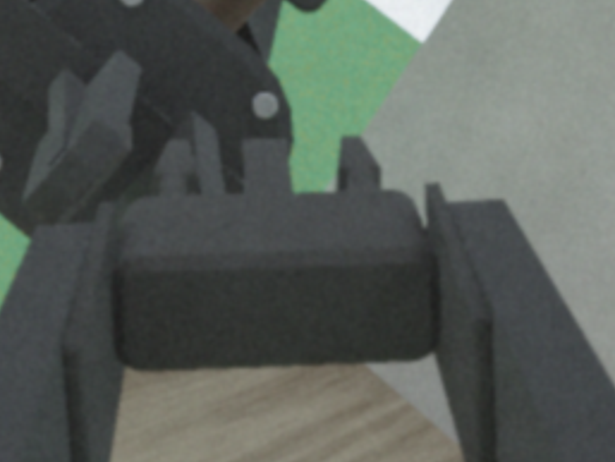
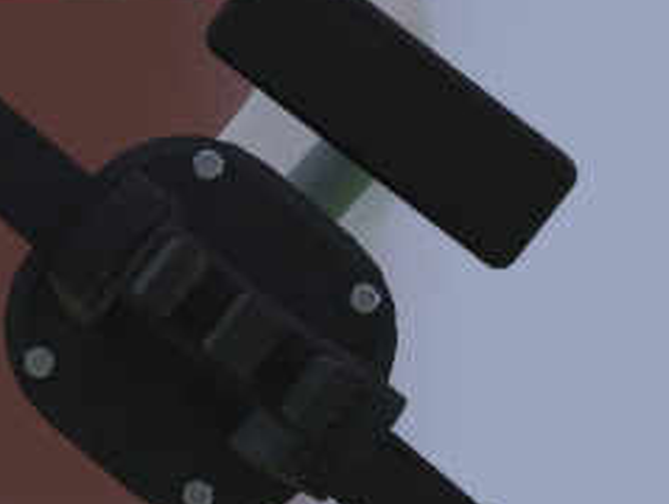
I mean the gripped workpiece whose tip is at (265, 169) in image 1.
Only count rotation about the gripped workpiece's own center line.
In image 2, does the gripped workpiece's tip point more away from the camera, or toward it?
Toward
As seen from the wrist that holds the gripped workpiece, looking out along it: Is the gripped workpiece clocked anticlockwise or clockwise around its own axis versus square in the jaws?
Clockwise
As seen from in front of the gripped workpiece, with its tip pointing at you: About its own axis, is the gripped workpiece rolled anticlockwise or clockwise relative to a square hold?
Anticlockwise
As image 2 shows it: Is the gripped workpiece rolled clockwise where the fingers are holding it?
No
